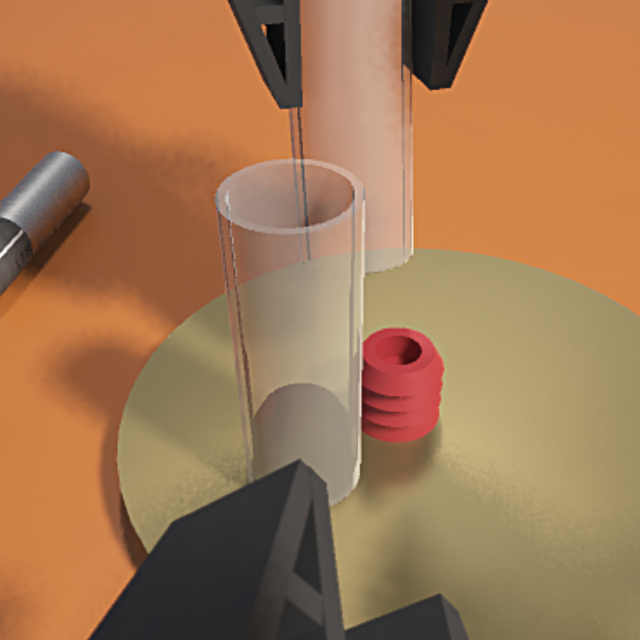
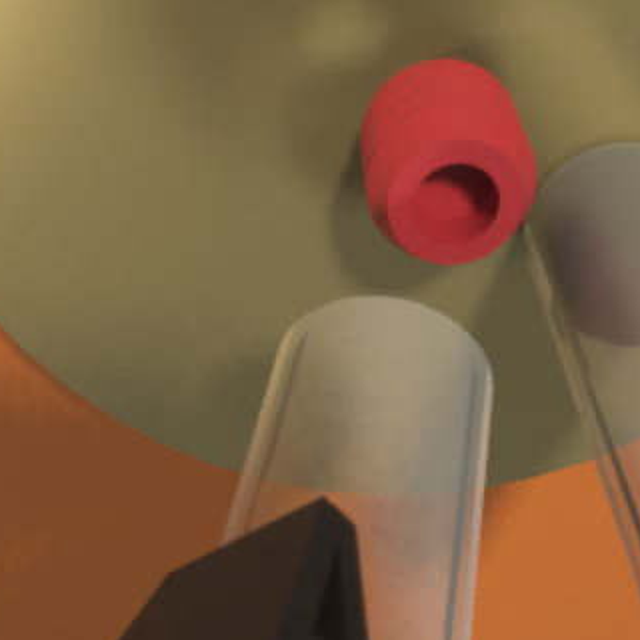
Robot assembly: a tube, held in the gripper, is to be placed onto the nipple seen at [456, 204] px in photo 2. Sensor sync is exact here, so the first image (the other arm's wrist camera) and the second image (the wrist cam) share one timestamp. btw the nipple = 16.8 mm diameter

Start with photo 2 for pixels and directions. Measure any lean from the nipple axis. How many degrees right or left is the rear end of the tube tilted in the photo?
12° left.

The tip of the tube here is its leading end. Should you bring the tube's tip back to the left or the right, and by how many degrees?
The left, 12°

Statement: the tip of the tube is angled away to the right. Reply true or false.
true

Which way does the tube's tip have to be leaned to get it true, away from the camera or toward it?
Away

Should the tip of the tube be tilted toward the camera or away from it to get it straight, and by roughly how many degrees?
Away from the camera, 5°

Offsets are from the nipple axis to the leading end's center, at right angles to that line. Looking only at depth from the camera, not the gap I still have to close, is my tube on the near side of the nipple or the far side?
It's on the far side.

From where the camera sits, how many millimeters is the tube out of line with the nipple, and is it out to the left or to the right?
9 mm, to the left

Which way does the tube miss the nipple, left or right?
left
